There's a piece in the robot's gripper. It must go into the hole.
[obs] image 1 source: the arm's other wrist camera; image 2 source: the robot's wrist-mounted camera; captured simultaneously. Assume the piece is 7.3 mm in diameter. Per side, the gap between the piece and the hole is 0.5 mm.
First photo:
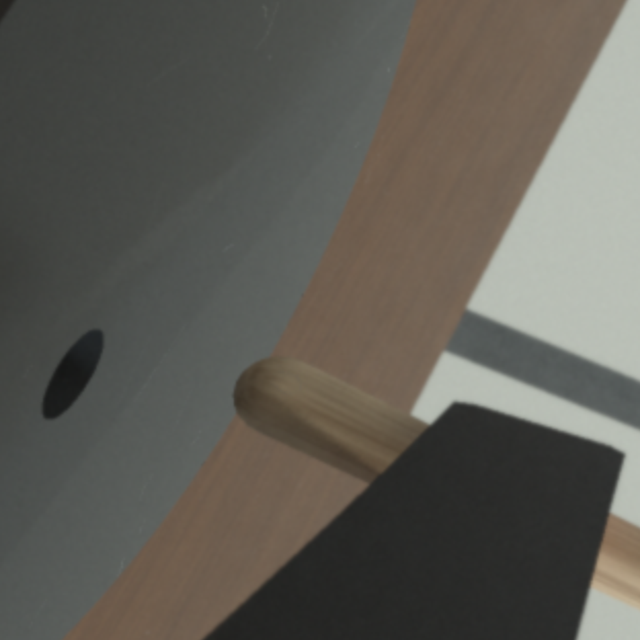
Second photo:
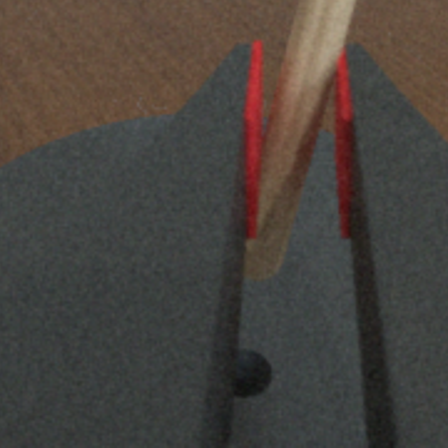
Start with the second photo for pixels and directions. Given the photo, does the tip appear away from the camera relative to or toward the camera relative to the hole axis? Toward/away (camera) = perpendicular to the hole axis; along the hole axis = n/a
away
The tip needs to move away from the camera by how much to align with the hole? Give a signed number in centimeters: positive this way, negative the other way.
-0.69
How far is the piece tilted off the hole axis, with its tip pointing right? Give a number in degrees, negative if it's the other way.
-8
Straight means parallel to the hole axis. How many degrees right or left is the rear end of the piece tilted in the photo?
8° right.
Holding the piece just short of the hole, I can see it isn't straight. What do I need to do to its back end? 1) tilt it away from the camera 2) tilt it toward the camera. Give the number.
2
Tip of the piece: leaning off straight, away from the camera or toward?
Toward
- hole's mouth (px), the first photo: (73, 374)
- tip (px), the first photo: (240, 377)
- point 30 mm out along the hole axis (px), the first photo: (427, 506)
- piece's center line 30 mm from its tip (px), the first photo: (544, 522)
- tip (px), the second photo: (252, 273)
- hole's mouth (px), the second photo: (242, 372)
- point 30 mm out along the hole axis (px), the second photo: (263, 181)
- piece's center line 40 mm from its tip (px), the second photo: (322, 21)
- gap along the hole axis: 1.03 cm
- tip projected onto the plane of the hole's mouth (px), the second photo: (246, 333)
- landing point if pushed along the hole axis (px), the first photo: (121, 331)
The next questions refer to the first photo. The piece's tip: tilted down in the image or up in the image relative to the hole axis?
up
